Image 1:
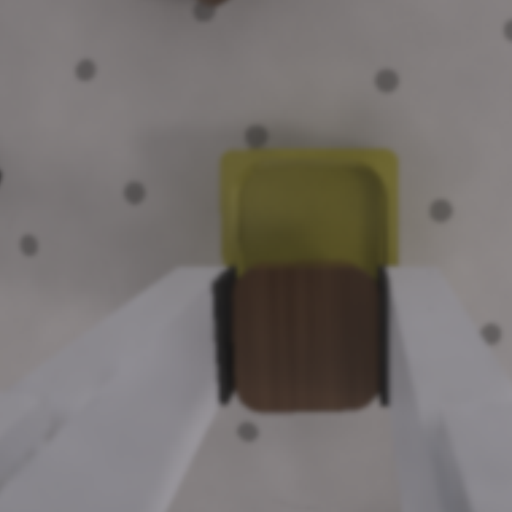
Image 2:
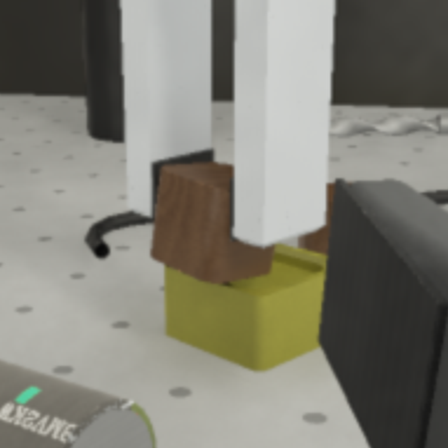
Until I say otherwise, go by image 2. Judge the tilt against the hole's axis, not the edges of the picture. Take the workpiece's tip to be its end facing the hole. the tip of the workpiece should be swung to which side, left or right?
right
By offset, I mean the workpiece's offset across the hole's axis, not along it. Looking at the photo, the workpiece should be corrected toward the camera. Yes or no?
No
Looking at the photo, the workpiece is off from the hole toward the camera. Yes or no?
Yes
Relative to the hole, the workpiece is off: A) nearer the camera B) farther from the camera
A
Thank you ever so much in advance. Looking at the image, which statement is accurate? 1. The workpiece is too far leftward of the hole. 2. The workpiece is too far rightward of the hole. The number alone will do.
1
